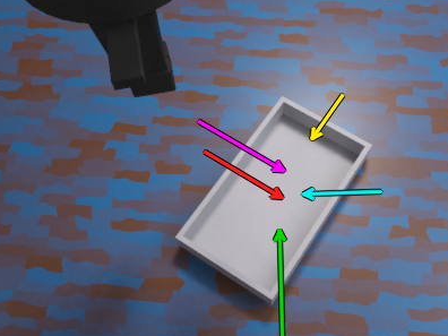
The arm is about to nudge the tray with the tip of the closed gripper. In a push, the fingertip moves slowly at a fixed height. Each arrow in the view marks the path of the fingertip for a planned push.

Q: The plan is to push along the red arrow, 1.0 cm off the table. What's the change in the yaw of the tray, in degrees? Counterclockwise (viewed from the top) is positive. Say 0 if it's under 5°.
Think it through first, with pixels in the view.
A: The push goes from (205, 152) to (281, 197).
In the view, it goes mostly right.
The center of mass is at (277, 196).
The push's line passes through the center of mass.
Pushing right, through the center of mass, slides it with almost no turn.
Answer: 0
